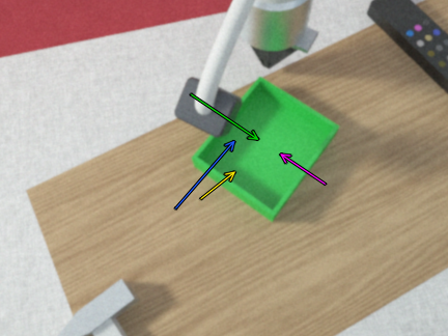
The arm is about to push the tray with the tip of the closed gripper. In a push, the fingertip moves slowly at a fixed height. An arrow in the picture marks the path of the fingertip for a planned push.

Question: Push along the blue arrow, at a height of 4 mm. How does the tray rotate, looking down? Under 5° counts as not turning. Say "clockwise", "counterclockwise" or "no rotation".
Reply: clockwise
